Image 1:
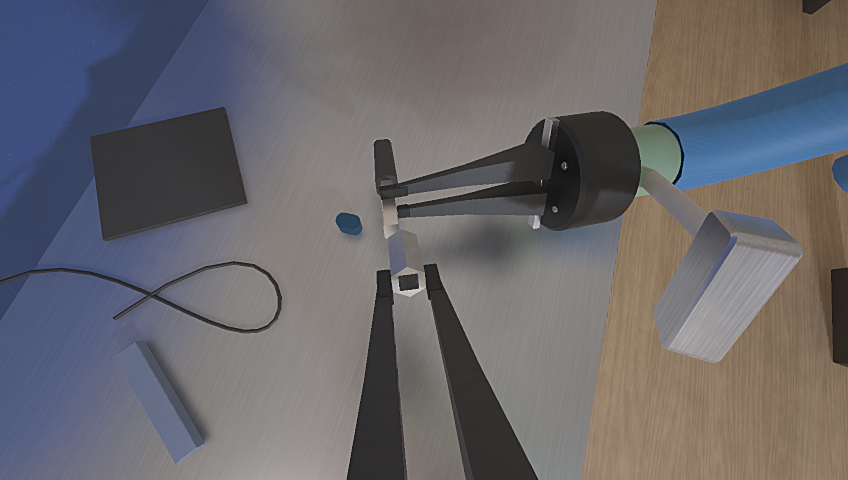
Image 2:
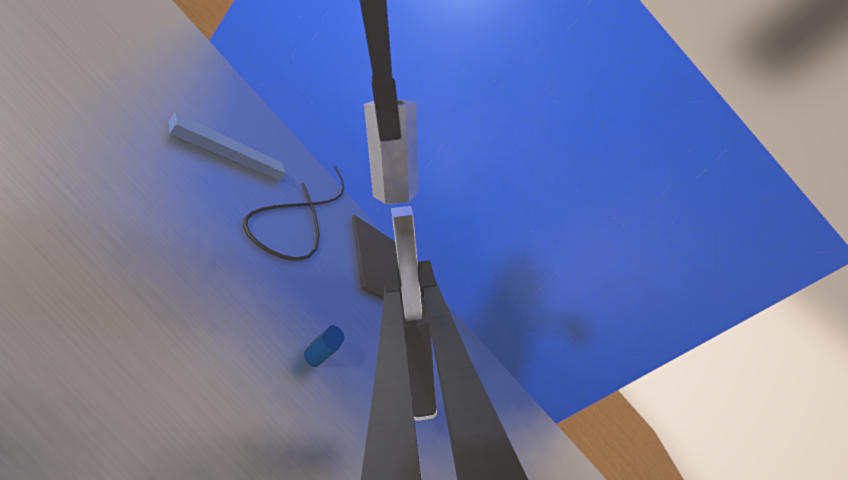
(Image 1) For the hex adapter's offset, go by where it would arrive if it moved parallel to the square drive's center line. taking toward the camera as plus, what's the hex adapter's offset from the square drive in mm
-2.0 mm

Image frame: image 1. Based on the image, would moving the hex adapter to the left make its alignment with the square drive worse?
No

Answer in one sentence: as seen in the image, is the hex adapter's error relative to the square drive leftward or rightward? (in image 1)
Its error is rightward.

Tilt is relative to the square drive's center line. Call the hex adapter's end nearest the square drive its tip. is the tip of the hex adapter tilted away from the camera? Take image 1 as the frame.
yes

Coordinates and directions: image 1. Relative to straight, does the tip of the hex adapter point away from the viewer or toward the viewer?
away

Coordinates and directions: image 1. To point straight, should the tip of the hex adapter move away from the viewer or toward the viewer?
toward
